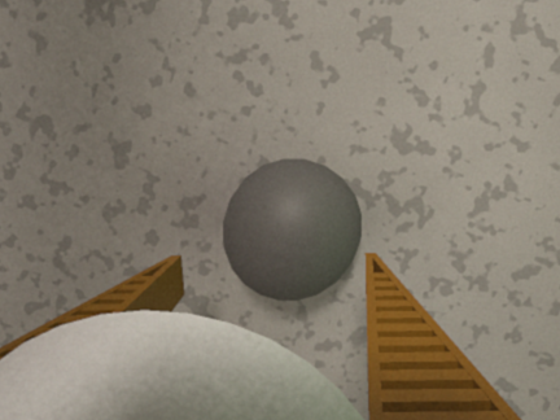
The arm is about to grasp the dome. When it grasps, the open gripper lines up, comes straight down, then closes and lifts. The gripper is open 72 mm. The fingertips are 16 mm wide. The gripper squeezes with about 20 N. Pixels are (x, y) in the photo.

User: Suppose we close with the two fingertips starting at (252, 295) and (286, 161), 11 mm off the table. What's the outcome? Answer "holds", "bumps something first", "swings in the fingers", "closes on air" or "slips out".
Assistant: holds
